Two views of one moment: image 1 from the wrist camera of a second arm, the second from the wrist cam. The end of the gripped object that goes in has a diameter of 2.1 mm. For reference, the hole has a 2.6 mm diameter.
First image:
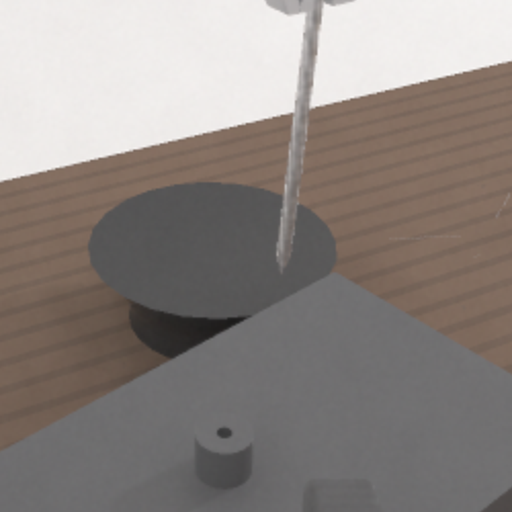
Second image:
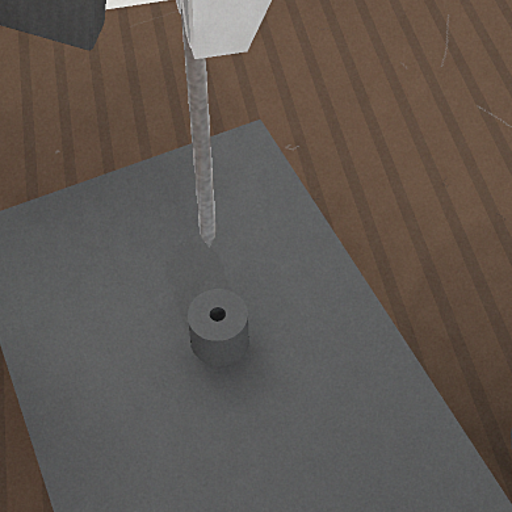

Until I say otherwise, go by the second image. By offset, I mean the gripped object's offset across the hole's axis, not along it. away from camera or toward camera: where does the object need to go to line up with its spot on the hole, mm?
away from camera, 8 mm
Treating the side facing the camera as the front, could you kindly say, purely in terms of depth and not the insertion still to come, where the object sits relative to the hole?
In front of it
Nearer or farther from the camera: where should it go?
farther
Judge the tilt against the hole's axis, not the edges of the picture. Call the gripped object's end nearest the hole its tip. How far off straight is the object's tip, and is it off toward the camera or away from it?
4°, away from the camera
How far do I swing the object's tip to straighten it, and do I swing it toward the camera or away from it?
4°, toward the camera
